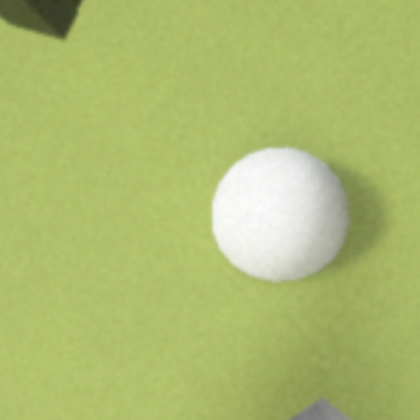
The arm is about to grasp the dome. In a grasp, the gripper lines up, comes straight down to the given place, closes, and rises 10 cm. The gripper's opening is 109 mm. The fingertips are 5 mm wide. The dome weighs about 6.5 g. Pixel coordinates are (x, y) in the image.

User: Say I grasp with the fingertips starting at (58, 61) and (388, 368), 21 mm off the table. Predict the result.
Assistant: The fingers miss it, and close on air.
